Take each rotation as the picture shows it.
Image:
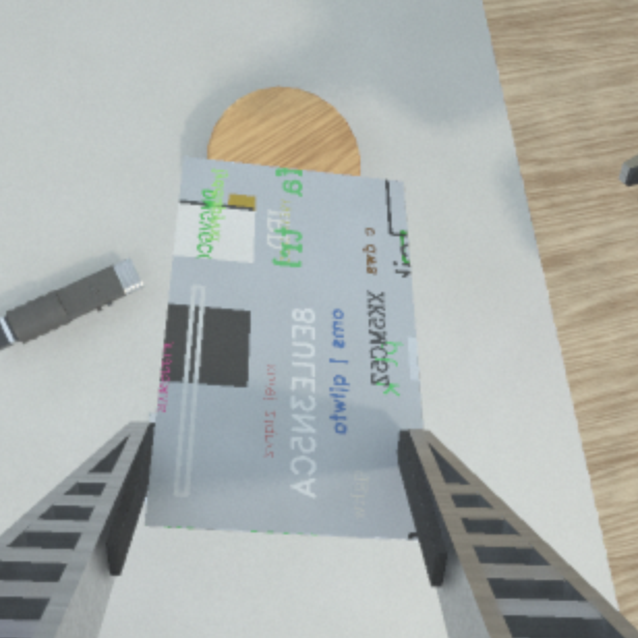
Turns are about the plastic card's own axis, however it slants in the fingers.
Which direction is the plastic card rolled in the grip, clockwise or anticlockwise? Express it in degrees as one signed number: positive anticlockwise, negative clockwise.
-8

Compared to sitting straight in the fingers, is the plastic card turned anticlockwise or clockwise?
clockwise
